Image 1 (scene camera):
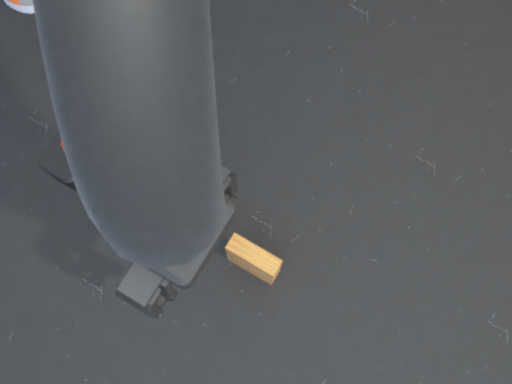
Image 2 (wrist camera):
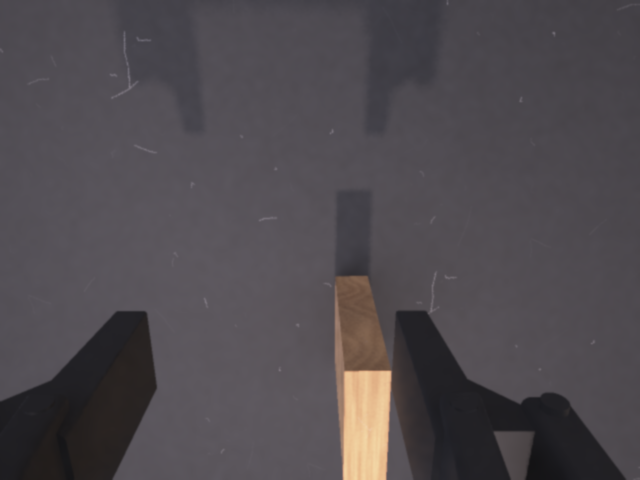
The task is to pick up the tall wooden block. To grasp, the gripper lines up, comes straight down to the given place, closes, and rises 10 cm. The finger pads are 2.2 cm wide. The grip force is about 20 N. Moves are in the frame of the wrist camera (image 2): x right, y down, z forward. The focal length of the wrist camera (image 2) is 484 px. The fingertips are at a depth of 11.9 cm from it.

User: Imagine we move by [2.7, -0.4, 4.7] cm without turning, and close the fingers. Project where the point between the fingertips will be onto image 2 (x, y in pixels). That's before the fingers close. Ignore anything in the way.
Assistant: [366, 307]

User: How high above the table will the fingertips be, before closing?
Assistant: 4.4 cm

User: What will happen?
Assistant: It's held firmly, and lifts cleanly.

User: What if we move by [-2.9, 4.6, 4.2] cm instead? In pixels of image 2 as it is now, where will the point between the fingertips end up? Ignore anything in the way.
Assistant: [197, 461]

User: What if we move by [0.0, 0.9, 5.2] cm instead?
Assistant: [287, 343]

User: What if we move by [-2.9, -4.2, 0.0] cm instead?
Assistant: [153, 180]
